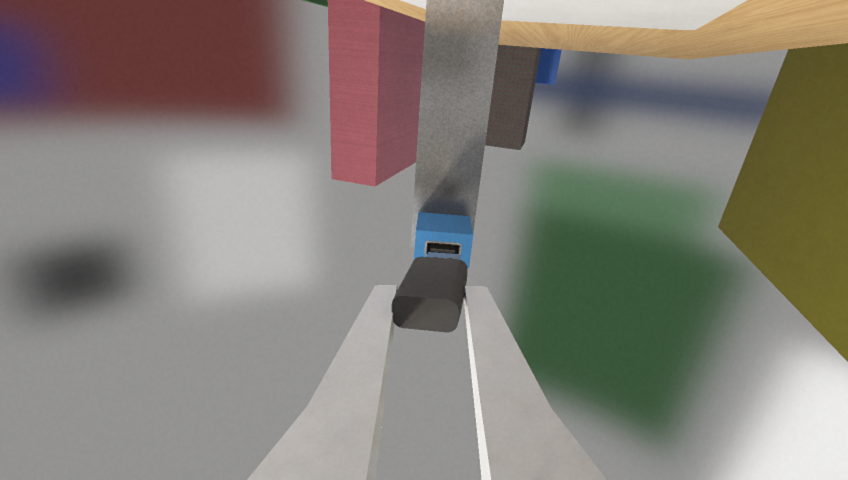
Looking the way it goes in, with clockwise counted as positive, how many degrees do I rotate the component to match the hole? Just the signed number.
+3.9
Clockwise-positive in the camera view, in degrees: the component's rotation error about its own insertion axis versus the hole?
-3.9°
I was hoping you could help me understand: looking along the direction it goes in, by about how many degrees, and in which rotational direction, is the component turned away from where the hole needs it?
3.9° counterclockwise
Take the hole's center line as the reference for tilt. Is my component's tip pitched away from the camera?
Yes.
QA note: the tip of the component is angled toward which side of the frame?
Right
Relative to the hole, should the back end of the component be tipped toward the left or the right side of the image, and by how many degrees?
Toward the right side, 7.7 degrees
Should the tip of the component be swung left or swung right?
It should be swung left.
